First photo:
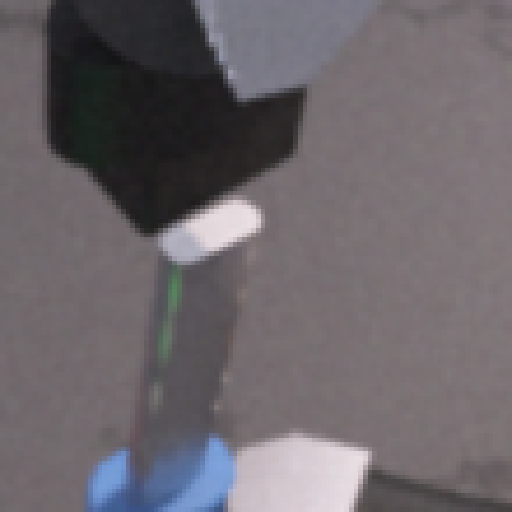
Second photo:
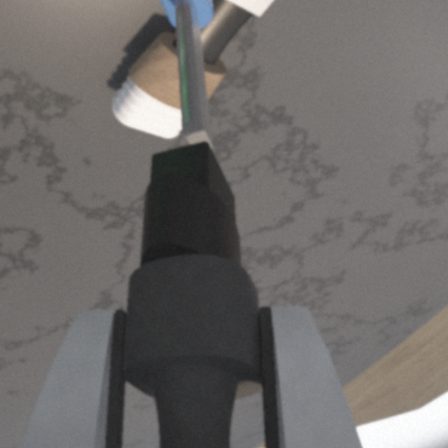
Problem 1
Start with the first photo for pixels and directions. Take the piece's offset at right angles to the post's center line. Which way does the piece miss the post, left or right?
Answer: left

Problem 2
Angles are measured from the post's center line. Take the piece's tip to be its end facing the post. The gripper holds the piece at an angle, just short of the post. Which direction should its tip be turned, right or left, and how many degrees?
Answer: Left, 2 degrees

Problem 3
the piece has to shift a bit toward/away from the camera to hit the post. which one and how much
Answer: away, 2.8 mm

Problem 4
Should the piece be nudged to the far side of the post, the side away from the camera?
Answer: Yes

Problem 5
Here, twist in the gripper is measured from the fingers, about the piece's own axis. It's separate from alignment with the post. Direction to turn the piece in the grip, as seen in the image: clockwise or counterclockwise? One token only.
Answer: clockwise

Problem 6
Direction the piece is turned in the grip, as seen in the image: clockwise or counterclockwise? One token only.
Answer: counterclockwise

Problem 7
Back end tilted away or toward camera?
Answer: toward

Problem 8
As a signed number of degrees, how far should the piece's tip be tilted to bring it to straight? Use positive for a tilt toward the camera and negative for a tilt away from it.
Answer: +5°

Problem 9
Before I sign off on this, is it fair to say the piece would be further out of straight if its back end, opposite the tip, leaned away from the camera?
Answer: No
